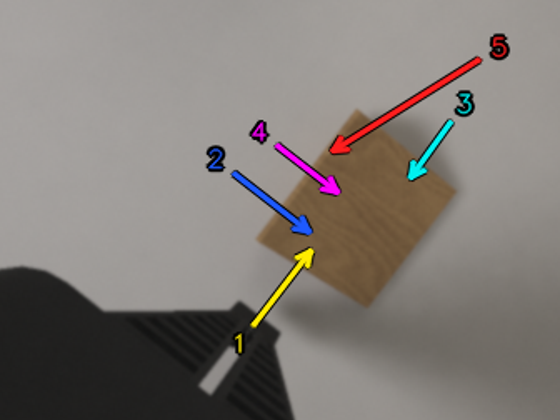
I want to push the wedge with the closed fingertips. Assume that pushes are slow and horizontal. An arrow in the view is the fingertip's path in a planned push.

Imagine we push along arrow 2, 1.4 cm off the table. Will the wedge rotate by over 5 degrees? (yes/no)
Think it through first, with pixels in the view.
The push goes from (234, 173) to (308, 231).
In the view, it goes mostly right.
The center of mass is at (349, 202).
The push's line passes below the center of mass.
Pushing right, below the center of mass, turns it counterclockwise.
Answer: yes
